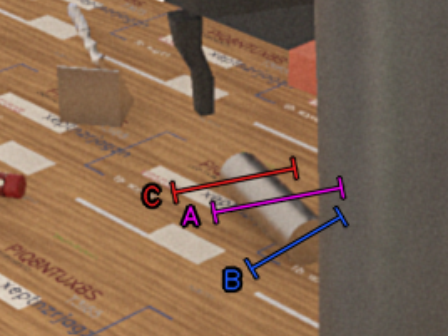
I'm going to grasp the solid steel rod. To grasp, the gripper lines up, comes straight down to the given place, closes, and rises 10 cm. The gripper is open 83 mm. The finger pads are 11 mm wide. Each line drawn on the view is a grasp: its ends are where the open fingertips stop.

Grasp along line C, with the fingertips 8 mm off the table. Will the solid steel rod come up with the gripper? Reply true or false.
false
